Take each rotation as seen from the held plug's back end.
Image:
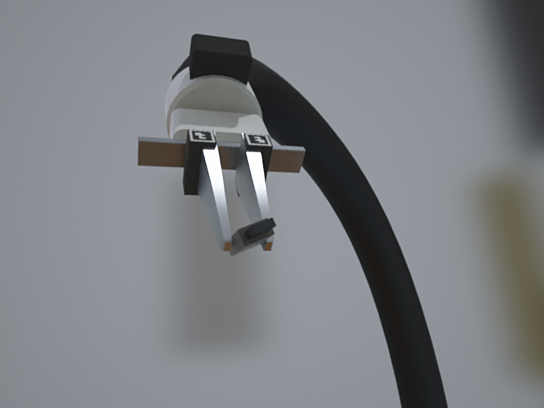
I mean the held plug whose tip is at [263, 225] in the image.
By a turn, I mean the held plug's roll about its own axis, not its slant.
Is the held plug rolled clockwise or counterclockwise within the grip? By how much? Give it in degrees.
clockwise, 21.8°

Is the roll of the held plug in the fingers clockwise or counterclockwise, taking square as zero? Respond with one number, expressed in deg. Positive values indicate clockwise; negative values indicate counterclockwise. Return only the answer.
21.8
